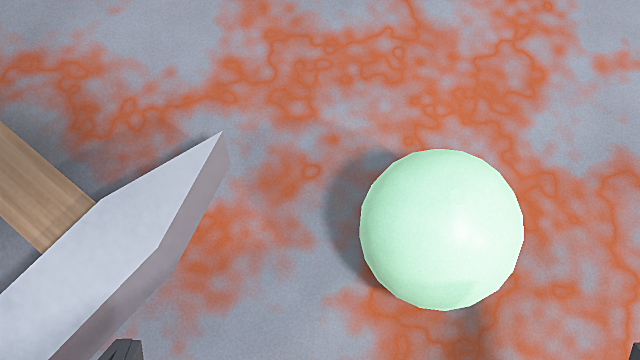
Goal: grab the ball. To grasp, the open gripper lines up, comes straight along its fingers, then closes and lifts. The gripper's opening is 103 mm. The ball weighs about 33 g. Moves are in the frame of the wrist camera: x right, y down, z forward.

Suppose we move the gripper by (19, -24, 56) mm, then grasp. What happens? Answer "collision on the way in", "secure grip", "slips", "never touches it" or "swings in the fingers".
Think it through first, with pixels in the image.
Open fingertips: (259, 226) and (595, 229)
Their height above the table: 19 mm
Way in: clear.
The fingers overlap it by 28 mm from their tips.
Width at the pads: 47 mm
Once gripped, the pads press on it head-on.
Weight: about 33 g
Center of mass: (439, 228)
The pads can hold that.
Answer: secure grip

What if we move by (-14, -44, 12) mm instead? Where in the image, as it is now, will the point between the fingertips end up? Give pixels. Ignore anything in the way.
(322, 157)

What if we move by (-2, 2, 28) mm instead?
(368, 336)

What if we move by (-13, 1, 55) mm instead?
(325, 307)

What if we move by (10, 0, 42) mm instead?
(405, 315)
